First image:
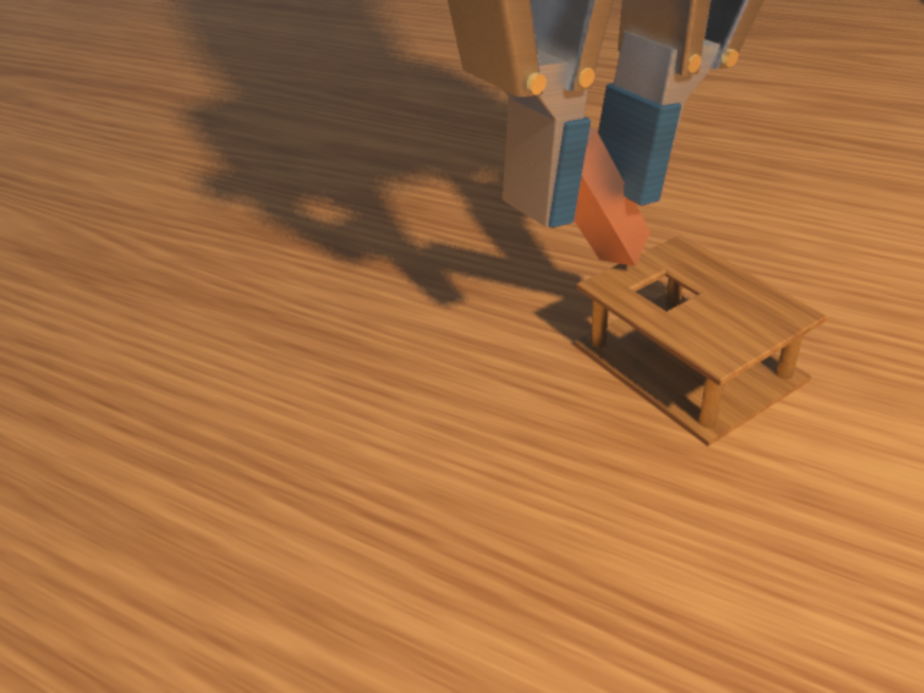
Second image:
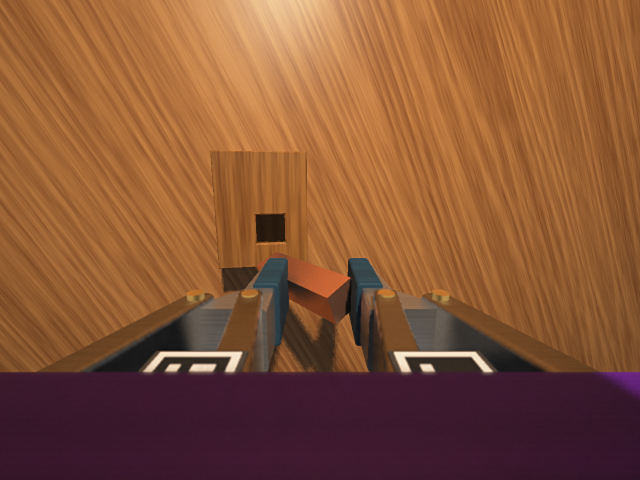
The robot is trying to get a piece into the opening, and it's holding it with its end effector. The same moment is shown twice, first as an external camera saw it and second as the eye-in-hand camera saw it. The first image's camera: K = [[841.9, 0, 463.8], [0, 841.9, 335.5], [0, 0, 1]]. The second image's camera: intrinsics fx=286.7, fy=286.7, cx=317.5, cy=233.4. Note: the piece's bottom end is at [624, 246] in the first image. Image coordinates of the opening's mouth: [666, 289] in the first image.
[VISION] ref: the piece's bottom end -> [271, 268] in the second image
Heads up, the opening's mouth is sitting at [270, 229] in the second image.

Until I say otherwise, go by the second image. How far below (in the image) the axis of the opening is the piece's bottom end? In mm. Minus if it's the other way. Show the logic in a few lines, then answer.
Leading end at [271, 268], opening at [270, 229]
Gap along the axis ≈ 6.0 mm
Pushed straight in, it lands at [270, 265]
Its miss has a component of 36.0 px down in the image
Scale that way ≈ 1.92 px/mm
Offset = 36.0 / 1.92 = 18.8 mm
So: 18.8
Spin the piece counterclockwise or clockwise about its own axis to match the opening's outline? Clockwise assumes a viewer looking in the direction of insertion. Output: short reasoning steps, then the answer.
Across its leading end, its midline runs from [260, 276] to [280, 262]
Matched to the opening, that would run from [259, 271] to [281, 266]
So it's rolled about 21° counterclockwise
So: clockwise
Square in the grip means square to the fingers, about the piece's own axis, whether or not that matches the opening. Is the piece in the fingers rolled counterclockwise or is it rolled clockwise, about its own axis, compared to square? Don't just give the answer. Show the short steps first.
Across its leading end, its midline runs from [260, 276] to [280, 262]
Square in the fingers, that would run from [259, 271] to [281, 266]
So it's rolled about 22° counterclockwise
So: counterclockwise
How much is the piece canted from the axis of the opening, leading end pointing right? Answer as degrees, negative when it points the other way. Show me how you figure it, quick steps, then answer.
Leading end at [271, 268]
30 mm back along its center line: [309, 286]
If it were straight, that would be at [271, 293]
The difference has a component of 39.0 px right
At about 2.49 px/mm, that's 39.0 / 2.49 = 15.7 mm
Its tail end leans asin(15.7 / 30) = 32° that way, so its leading end points left
So: -32
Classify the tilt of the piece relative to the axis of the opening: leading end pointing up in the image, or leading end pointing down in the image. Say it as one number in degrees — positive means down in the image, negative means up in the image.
0
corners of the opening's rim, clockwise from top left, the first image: [631, 287], [665, 270], [700, 291], [666, 309]
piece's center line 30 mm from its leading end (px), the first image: [591, 189]
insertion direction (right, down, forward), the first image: [0.05, 0.78, 0.63]
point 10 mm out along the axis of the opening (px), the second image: [270, 233]
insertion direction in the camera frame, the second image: [-0.17, -0.20, 0.97]
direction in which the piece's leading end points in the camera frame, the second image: [-0.66, -0.15, 0.74]
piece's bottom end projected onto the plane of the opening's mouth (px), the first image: [623, 262]
